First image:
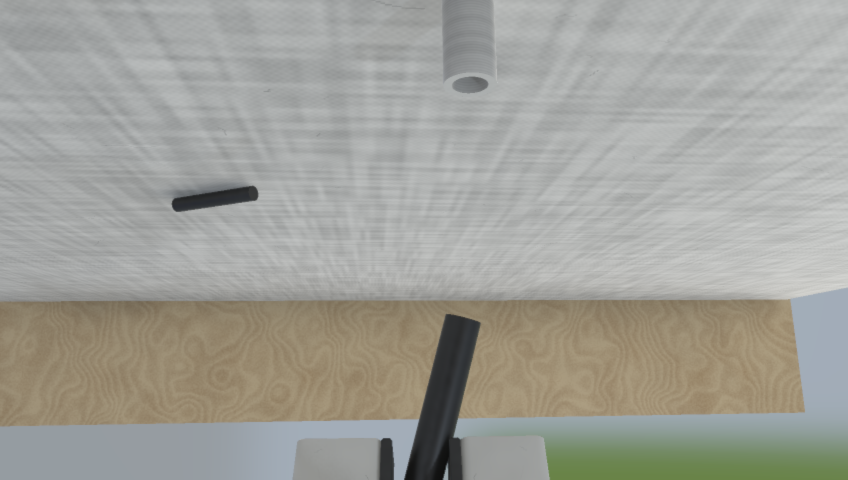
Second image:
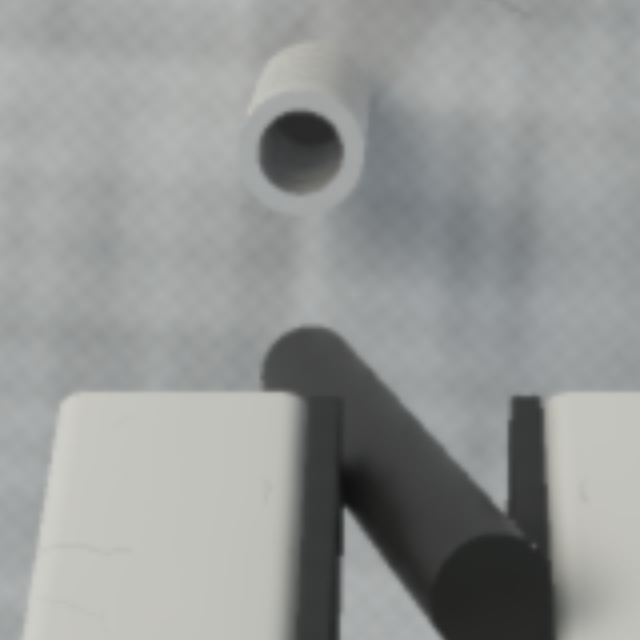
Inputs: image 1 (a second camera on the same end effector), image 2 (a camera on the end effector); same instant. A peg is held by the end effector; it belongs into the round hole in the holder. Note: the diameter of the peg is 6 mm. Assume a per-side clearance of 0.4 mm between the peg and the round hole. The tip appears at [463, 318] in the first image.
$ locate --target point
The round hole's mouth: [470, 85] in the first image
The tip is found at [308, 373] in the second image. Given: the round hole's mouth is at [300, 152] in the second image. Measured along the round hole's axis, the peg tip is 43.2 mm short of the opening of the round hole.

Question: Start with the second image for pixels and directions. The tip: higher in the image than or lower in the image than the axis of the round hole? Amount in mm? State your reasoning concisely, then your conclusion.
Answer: Tip at [308, 373], round hole at [300, 152]
Gap along the axis ≈ 43.2 mm
Pushed straight in, it lands at [334, 209]
Its miss has a component of 56.8 px toward the bottom of the picture
Scale that way ≈ 12.7 px/mm
Offset = 56.8 / 12.7 = 4.5 mm
Final answer: 4.5 mm lower
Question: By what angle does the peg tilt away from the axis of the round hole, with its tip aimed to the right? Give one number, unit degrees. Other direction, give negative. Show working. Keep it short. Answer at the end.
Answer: Tip at [308, 373]
30 mm back along its center line: [439, 533]
If it were straight, that would be at [280, 554]
The difference has a component of 158.8 px to the right
At about 20.24 px/mm, that's 158.8 / 20.24 = 7.8 mm
Its back end leans asin(7.8 / 30) = 15° that way, so its tip points to the left
Final answer: -15
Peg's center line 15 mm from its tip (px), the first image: [440, 410]
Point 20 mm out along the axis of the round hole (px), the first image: [473, 189]
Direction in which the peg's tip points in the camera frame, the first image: [0.25, -0.95, 0.18]
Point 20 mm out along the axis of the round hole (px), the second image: [286, 212]
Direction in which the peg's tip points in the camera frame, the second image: [-0.26, -0.02, 0.96]
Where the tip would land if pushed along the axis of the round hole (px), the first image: [457, 73]
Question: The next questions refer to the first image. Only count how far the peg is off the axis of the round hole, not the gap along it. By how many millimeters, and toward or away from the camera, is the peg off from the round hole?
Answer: 4.7 mm toward the camera.
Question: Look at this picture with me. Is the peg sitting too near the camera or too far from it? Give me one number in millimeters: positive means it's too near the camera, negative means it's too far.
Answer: +4.7 mm
